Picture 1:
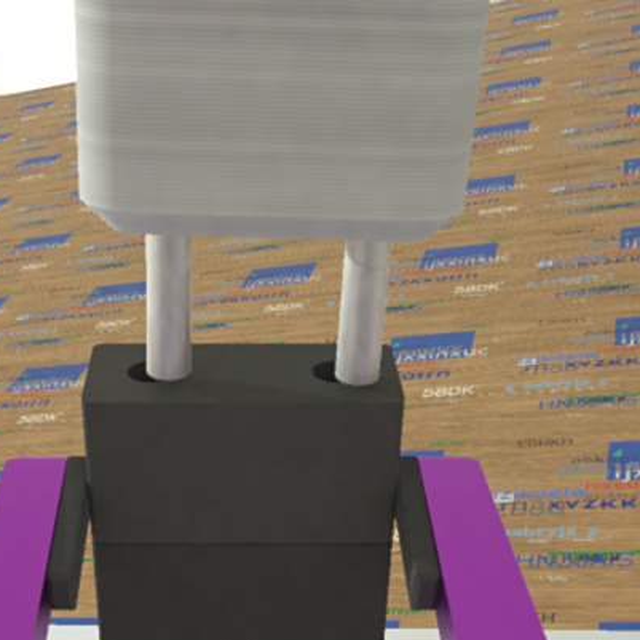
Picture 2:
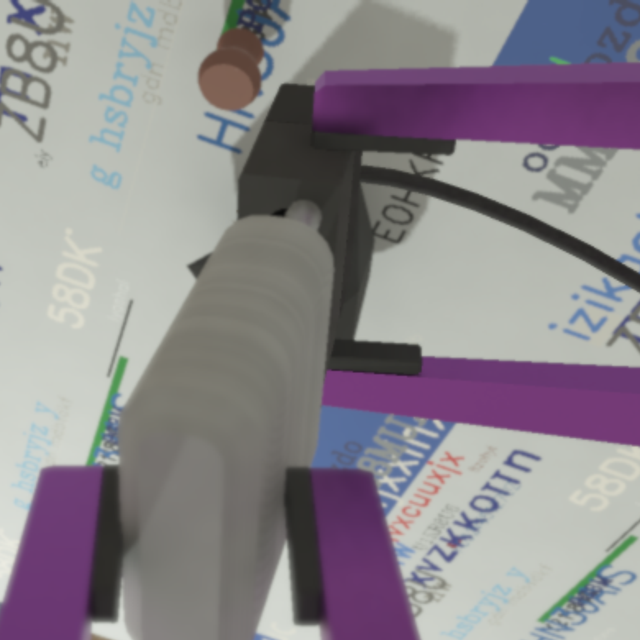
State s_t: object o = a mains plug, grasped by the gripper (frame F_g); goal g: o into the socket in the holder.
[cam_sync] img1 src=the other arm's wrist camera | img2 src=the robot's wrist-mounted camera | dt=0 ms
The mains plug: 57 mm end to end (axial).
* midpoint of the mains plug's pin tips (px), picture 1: [262, 377]
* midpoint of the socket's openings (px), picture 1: [242, 371]
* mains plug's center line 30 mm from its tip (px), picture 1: [277, 71]
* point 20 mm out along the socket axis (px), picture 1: [243, 182]
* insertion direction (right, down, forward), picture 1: [0.00, 0.86, 0.51]
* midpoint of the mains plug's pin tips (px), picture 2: [300, 280]
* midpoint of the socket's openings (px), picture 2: [282, 289]
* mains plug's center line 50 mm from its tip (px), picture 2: [200, 514]
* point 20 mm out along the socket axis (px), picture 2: [255, 372]
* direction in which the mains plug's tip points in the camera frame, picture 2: [0.28, -0.57, 0.77]
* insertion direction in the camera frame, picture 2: [0.23, -0.60, 0.76]
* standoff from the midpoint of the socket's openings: 0.5 mm
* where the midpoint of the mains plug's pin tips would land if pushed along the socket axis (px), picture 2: [301, 278]
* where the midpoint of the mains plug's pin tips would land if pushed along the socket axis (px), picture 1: [262, 382]

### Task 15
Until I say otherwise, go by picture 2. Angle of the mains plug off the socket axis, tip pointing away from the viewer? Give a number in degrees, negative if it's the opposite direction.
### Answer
1

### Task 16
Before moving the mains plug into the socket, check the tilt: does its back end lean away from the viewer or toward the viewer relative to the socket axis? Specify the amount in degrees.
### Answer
toward, 1 deg

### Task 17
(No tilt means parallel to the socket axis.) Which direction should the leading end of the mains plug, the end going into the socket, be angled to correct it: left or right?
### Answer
left

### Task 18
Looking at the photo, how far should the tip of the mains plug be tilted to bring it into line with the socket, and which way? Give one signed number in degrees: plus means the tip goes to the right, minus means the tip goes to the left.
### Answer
-3°

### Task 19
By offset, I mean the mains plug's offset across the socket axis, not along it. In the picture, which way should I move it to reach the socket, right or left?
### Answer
left

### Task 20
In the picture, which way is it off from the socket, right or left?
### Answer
right

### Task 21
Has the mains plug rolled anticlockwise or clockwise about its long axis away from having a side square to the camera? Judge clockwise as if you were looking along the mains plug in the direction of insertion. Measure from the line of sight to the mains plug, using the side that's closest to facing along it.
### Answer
anticlockwise

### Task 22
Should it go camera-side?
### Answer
No.

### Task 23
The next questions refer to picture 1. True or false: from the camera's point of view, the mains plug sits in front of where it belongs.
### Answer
True

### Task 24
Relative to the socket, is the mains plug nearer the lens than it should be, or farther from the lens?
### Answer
Nearer

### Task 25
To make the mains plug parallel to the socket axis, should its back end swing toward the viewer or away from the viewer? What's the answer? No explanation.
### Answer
toward

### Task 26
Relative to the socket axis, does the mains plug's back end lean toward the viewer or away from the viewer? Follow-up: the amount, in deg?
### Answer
away, 3 deg

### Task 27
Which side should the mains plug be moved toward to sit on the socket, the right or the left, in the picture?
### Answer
left

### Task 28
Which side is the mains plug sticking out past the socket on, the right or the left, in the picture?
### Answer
right
